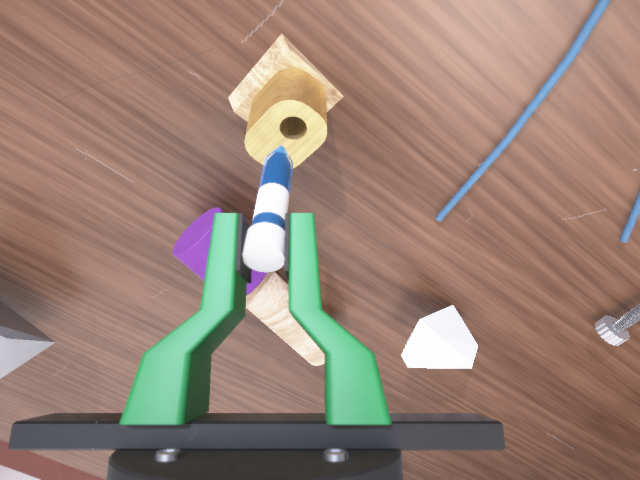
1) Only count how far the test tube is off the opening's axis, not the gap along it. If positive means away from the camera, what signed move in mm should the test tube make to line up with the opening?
+2 mm
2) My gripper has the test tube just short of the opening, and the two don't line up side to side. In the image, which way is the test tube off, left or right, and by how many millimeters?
Left, 4 mm
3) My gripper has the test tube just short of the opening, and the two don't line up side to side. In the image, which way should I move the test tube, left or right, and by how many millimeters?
Right, 4 mm
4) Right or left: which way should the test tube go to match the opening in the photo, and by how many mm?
Right, 4 mm
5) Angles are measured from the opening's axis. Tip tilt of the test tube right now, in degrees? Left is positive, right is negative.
-2°
